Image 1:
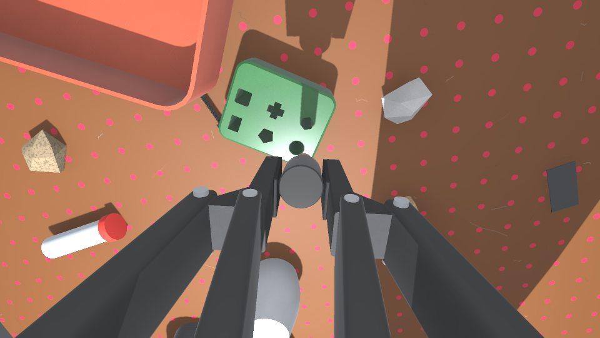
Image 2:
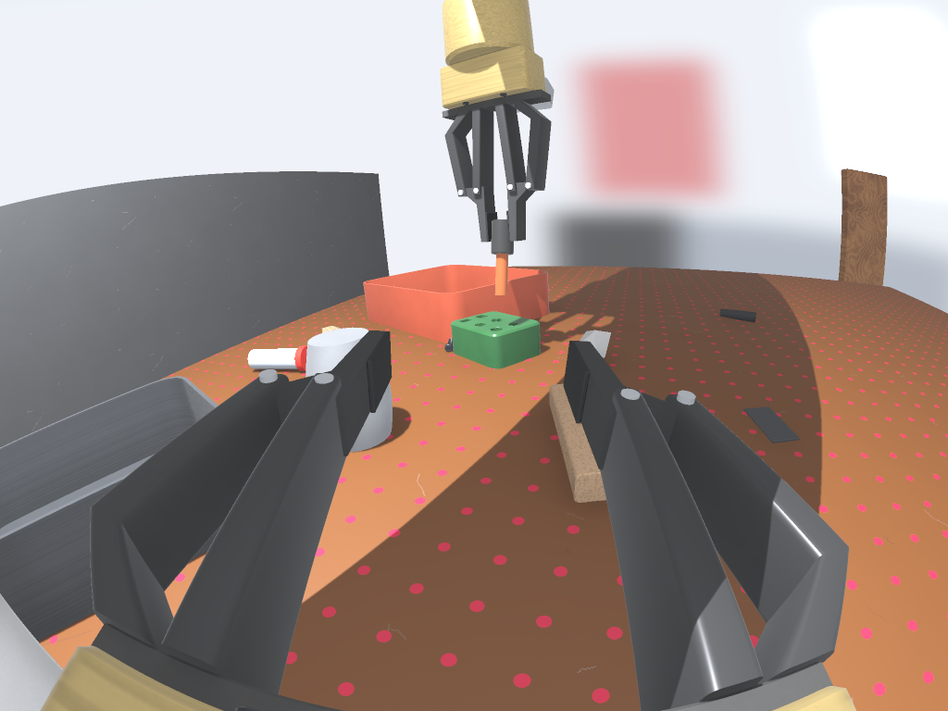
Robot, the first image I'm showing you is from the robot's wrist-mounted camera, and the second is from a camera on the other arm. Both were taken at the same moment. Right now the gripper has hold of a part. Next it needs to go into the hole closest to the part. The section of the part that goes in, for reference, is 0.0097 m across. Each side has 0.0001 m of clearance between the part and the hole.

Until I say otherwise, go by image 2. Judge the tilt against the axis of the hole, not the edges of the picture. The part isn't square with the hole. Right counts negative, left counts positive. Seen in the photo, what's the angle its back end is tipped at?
-6°
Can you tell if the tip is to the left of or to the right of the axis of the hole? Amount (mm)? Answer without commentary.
right, 5.5 mm
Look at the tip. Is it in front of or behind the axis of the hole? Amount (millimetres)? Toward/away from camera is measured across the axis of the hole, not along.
in front, 1.1 mm
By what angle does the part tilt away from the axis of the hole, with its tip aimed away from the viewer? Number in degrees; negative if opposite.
-11
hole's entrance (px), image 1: [296, 148]
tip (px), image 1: [303, 161]
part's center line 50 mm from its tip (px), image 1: [301, 181]
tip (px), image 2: [501, 295]
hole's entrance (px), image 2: [496, 329]
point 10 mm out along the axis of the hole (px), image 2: [495, 317]
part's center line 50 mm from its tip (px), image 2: [502, 232]
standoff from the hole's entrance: 28.0 mm
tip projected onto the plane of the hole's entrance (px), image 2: [503, 329]
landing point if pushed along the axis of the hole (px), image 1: [304, 145]
